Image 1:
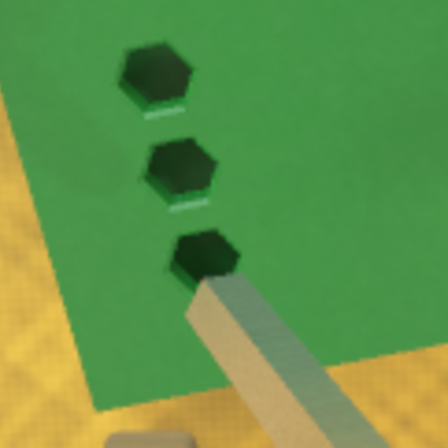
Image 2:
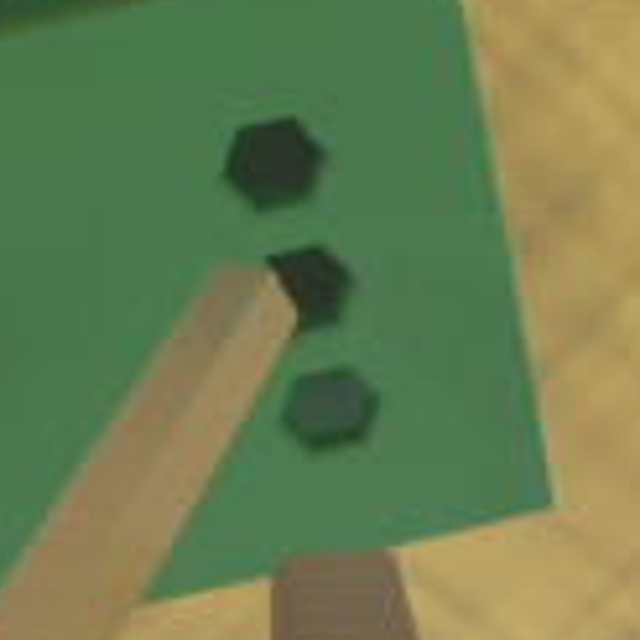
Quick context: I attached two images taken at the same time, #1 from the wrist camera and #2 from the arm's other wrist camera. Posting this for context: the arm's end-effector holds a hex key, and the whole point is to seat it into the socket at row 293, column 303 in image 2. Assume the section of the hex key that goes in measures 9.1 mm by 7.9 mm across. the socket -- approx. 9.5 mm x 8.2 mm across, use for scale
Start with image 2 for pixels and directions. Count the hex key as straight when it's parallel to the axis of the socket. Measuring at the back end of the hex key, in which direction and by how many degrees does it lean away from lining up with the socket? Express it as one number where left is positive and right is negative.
+22°
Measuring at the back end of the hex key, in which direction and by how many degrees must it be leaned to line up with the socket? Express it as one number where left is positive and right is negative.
-22°
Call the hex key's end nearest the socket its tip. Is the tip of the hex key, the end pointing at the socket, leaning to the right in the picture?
Yes
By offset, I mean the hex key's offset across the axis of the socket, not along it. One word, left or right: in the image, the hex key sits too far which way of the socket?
left
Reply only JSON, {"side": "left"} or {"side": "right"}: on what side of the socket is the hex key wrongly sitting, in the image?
{"side": "left"}
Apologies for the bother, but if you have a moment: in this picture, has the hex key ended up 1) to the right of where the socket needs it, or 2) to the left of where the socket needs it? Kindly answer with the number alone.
2
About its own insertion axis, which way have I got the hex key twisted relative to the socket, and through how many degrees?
Clockwise, through 12 degrees.
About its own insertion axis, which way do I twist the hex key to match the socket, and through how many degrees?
Counterclockwise, through 12 degrees.
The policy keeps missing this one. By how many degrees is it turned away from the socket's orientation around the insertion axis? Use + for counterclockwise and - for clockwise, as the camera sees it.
-12°
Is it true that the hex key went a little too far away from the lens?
No
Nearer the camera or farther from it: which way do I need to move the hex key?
Farther from it.
